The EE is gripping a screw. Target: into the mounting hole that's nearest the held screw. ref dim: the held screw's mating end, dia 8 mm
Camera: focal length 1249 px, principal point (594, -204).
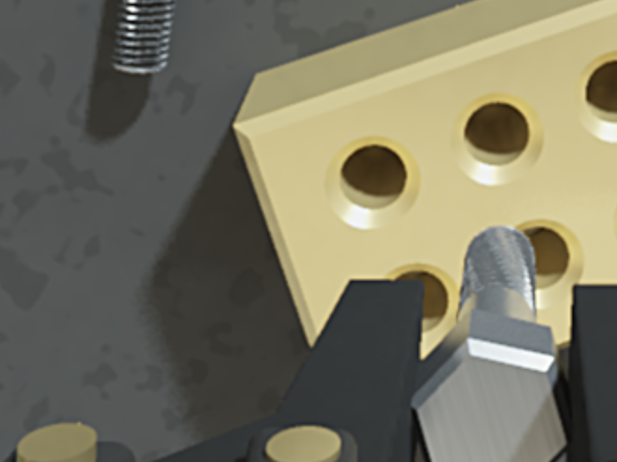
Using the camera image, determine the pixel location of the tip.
(499, 258)
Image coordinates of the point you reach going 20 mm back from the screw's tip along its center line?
(495, 339)
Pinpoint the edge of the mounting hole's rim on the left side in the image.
(464, 145)
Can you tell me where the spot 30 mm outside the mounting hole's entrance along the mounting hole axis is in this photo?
(513, 225)
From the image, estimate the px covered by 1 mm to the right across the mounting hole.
7.2
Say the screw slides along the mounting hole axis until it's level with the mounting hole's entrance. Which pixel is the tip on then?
(482, 143)
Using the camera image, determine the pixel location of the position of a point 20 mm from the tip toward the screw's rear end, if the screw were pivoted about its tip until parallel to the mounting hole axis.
(512, 350)
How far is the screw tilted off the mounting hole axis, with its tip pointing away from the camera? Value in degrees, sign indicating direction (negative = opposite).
4
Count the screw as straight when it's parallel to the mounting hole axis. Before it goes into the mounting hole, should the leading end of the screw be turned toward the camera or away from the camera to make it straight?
toward
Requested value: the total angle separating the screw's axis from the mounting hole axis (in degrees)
6
